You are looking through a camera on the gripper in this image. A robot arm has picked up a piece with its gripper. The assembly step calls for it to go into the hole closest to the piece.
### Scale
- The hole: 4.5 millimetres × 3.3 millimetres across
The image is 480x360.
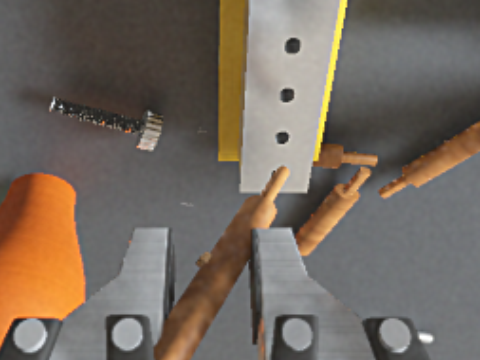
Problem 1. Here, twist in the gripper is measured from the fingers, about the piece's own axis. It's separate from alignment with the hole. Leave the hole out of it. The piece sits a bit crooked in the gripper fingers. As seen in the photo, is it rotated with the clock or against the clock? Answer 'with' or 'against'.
with
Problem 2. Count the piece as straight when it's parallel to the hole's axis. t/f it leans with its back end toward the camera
true
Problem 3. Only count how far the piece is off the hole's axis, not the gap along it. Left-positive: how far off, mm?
1 mm
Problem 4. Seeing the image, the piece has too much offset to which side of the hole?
The left
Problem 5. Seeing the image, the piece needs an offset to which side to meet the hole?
The right
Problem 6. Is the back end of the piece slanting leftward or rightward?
It slants leftward.
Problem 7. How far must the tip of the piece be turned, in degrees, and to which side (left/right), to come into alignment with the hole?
27 degrees, left
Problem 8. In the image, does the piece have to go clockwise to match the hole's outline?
No.
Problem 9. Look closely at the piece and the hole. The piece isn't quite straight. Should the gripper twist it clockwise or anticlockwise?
anticlockwise
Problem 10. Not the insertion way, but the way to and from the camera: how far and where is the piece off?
3 mm too close to the camera
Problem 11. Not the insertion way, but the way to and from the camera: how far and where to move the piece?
3 mm farther from the camera
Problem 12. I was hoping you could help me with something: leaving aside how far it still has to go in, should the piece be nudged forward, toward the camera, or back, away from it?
back
